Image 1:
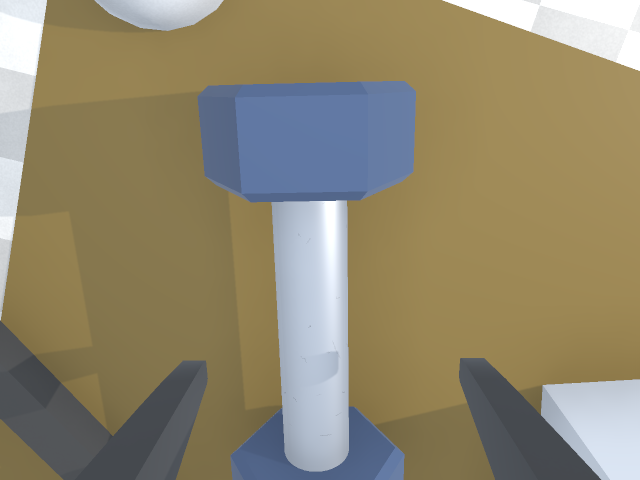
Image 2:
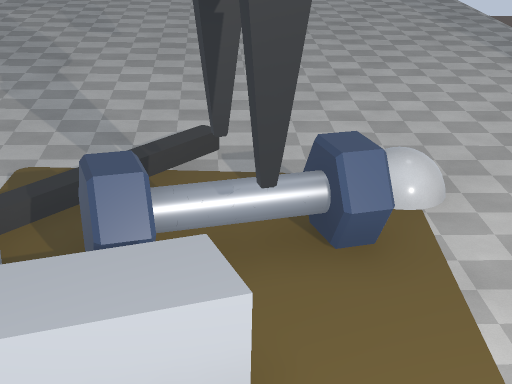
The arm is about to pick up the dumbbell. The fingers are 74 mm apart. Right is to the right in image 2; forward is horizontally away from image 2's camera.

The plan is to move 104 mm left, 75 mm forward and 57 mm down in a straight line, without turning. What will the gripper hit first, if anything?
The dumbbell
